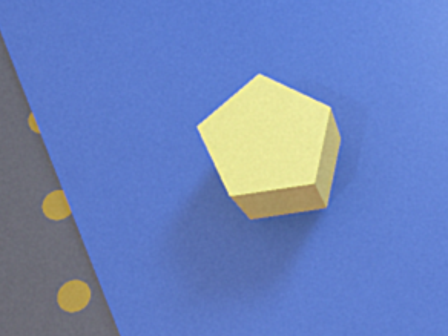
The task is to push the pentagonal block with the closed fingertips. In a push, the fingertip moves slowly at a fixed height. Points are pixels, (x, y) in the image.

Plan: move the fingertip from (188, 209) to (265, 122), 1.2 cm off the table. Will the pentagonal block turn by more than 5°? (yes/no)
yes
